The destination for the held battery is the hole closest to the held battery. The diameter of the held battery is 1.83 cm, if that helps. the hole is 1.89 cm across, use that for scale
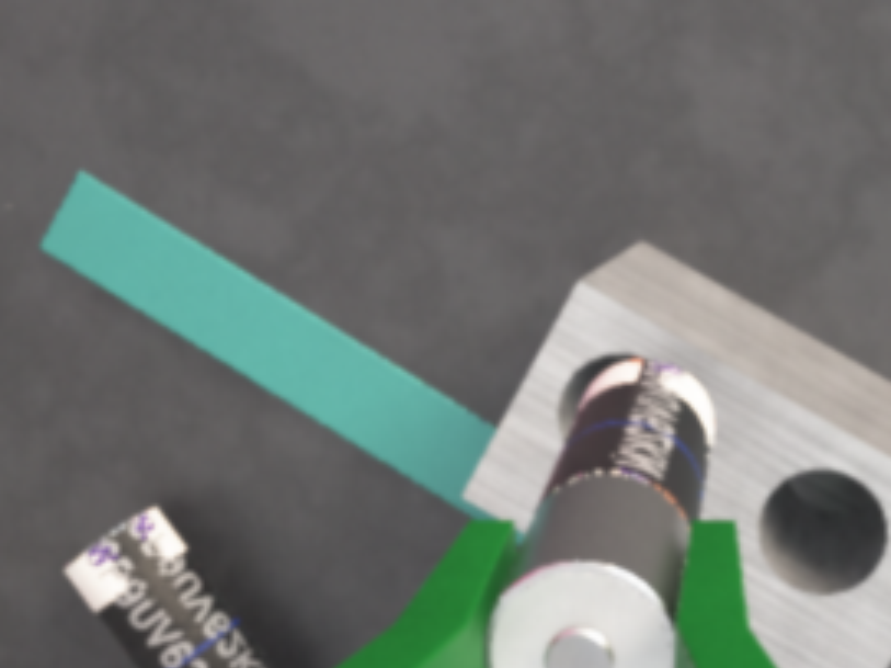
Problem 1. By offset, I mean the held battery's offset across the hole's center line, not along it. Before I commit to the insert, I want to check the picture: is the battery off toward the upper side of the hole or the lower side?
It's off toward the upper side in the picture.
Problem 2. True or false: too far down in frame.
False
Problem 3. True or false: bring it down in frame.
True
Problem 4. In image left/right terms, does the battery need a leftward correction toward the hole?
Yes
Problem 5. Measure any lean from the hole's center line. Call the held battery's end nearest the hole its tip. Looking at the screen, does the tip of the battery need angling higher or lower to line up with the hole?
Lower
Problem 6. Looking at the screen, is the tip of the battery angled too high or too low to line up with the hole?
Too high
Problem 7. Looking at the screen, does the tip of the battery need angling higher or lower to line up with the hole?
Lower
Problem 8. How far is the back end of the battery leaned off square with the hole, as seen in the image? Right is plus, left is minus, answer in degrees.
5°
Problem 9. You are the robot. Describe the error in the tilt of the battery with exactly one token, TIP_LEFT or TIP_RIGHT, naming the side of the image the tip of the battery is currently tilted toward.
TIP_LEFT
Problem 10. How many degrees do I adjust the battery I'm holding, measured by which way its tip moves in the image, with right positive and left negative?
5°
